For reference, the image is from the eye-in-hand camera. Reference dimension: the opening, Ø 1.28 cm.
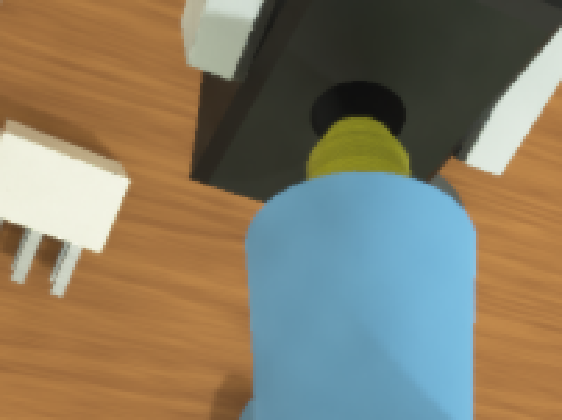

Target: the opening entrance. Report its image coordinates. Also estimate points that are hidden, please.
(357, 117)
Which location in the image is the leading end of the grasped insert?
(357, 139)
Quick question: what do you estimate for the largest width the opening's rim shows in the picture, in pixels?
96 px
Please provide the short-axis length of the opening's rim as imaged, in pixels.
70 px
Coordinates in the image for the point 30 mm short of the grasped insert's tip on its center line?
(361, 340)
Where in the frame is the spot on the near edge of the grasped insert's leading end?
(357, 116)
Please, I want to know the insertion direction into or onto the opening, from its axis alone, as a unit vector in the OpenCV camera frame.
[0.02, -0.80, 0.59]
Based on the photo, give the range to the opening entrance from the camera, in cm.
12.8 cm
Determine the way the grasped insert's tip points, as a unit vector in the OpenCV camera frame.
[0.02, -0.80, 0.59]
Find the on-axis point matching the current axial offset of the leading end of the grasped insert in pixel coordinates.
(358, 155)
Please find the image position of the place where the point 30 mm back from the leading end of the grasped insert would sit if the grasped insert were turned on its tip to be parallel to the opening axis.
(361, 340)
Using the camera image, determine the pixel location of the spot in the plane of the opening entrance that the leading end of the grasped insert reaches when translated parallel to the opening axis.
(356, 101)
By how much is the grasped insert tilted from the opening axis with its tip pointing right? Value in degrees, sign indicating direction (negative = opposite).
0
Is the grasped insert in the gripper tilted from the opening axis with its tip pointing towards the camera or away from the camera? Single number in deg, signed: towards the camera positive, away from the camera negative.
0
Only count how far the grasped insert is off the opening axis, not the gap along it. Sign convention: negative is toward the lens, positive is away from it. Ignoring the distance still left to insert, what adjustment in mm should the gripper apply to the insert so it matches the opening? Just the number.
2.9
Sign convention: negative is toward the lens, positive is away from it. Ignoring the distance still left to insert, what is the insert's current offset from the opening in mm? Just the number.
-2.9
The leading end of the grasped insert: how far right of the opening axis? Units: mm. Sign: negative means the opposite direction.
-0.1
